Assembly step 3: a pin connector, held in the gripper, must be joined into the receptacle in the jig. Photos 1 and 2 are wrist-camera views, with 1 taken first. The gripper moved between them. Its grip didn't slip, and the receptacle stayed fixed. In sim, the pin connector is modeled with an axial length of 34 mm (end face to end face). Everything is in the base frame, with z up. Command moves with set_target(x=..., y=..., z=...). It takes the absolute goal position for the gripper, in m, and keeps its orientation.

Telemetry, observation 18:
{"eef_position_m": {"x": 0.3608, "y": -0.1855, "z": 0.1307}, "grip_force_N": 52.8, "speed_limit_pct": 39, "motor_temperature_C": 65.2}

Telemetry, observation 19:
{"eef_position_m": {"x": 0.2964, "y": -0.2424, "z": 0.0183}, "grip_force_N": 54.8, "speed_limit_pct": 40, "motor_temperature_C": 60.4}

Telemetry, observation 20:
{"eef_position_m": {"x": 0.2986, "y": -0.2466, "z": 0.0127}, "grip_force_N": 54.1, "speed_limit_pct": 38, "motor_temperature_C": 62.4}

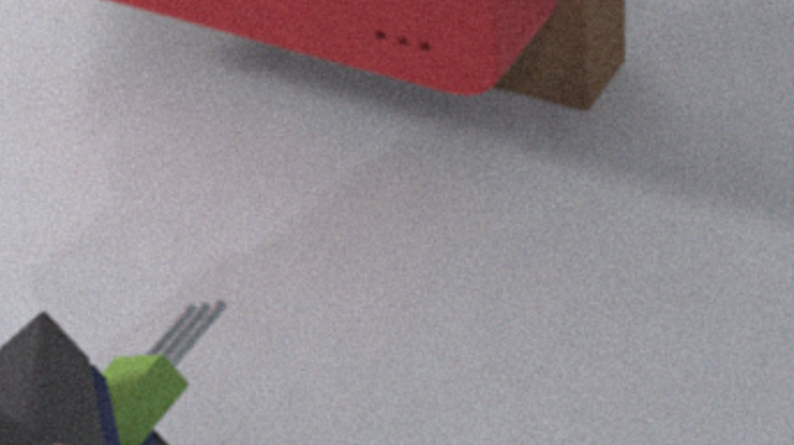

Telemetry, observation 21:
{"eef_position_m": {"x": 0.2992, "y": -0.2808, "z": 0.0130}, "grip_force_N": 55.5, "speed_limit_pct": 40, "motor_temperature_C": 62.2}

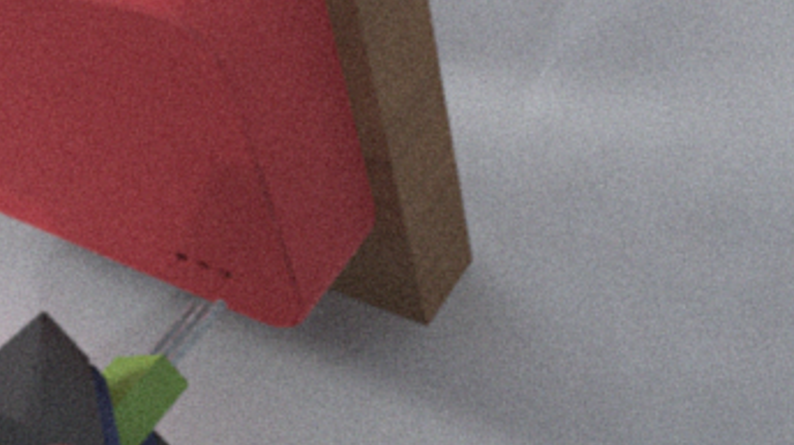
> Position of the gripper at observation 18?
{"x": 0.3608, "y": -0.1855, "z": 0.1307}
